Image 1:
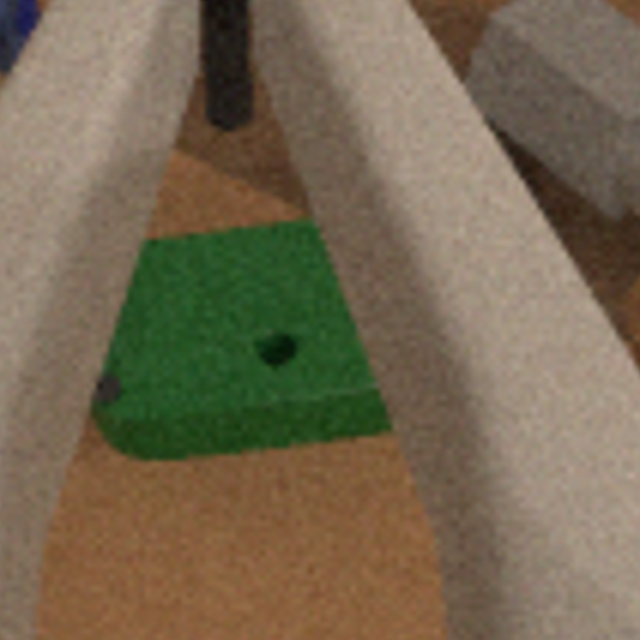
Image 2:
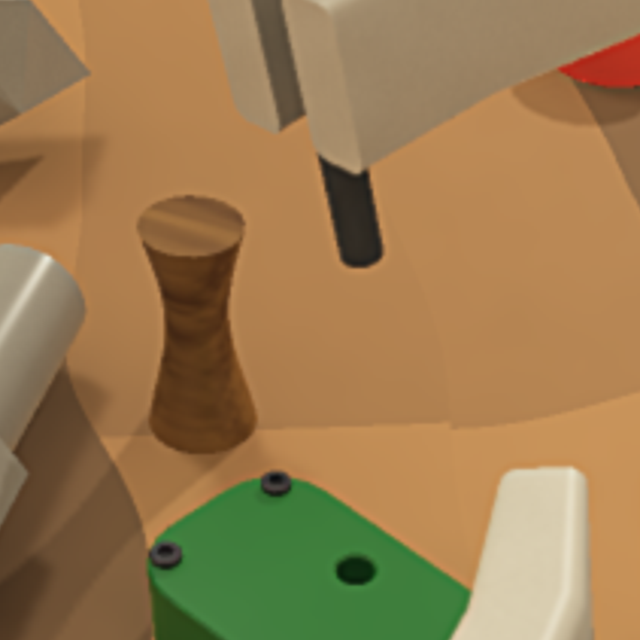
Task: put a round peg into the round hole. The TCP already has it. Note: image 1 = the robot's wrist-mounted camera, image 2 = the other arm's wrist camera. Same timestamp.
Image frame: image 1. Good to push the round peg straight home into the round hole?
Not yet. Tilt the round peg's rear end 7° to the left and 8° toward the viewer, pivoting on its leading end. Then guide it straight in.
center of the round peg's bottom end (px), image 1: [229, 117]
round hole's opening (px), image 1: [276, 347]
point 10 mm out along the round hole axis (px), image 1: [269, 315]
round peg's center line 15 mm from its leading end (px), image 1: [226, 25]
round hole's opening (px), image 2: [355, 569]
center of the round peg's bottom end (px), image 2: [362, 256]
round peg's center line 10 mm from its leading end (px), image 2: [349, 192]
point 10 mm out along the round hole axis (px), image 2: [356, 523]
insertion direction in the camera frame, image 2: [-0.09, 0.69, 0.72]
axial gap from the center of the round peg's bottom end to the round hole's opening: 5.90 cm
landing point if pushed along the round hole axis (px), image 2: [355, 569]
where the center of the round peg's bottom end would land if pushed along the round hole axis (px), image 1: [276, 346]
